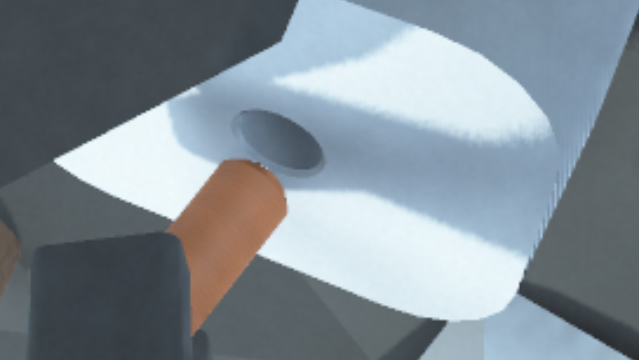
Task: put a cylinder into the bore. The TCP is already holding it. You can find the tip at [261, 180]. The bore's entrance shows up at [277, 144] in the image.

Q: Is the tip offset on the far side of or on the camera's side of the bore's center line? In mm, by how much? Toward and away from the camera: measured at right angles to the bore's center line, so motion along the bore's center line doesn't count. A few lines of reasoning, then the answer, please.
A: Tip at [261, 180], bore at [277, 144]
Gap along the axis ≈ 2.6 mm
Pushed straight in, it lands at [274, 154]
Its miss has a component of 10.7 px away from the camera
Scale that way ≈ 6.26 px/mm
Offset = 10.7 / 6.26 = 1.7 mm
Answer: 1.7 mm to the far side
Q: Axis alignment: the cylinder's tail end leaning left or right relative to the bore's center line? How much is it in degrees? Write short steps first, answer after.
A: Tip at [261, 180]
10 mm back along its center line: [188, 271]
If it were straight, that would be at [207, 279]
The difference has a component of 20.1 px left
At about 12.51 px/mm, that's 20.1 / 12.51 = 1.6 mm
Its tail end leans asin(1.6 / 10) = 9° that way, so its tip points right
Answer: 9° left
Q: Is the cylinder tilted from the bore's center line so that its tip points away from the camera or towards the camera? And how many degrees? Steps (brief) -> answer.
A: If it were straight, the cylinder would be seen about 62° from end-on
It's seen about 66° from end-on
Its tail end leans 66 - 62 = 4° away from the camera, so its tip points towards the camera
Answer: 4° towards
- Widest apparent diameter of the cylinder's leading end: 58 px
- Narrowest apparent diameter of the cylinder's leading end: 24 px
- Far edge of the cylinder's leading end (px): [255, 190]
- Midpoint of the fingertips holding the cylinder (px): [128, 312]
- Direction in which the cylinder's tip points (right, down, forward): [0.60, -0.77, 0.21]
